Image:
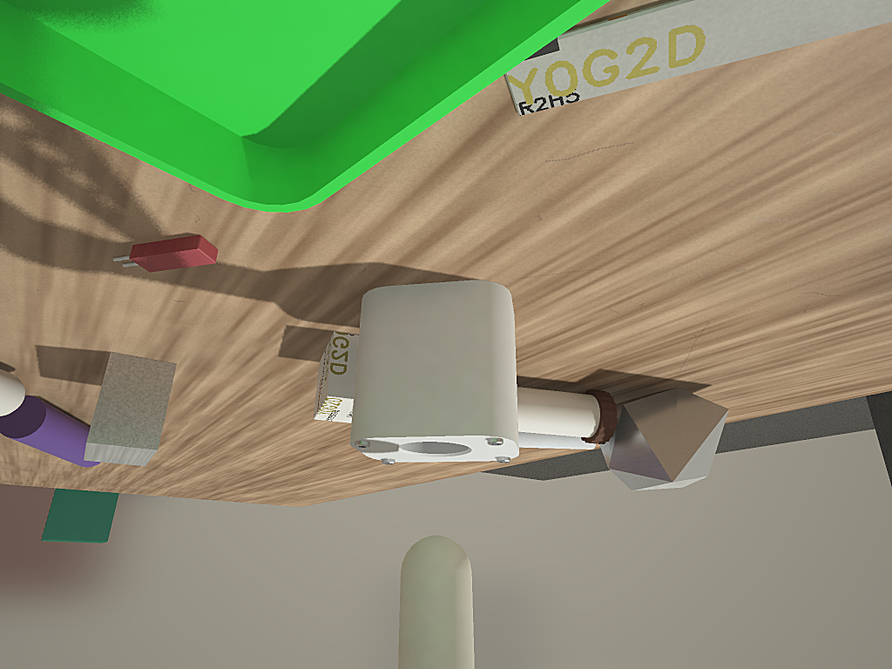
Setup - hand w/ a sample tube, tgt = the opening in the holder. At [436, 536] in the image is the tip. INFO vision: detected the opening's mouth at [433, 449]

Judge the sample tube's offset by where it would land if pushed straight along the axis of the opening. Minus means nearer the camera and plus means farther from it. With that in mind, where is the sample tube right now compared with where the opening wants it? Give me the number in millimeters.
+4.1 mm
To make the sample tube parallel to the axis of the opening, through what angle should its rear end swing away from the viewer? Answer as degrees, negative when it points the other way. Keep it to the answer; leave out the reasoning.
4
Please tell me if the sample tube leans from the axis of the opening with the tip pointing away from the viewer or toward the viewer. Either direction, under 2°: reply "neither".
away
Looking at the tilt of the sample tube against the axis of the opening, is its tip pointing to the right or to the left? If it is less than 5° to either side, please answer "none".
none
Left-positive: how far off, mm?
-1.4 mm
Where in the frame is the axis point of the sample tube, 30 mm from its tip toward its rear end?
[436, 650]
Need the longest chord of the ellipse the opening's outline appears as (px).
70 px
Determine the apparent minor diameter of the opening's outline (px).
14 px
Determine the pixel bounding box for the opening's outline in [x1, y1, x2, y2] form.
[398, 442, 469, 456]
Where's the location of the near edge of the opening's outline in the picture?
[433, 442]
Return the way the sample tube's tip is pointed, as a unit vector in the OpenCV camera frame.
[-0.01, -0.89, 0.46]
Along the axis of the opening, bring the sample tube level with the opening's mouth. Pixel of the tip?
[438, 452]
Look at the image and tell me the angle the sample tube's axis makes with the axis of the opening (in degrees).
4°
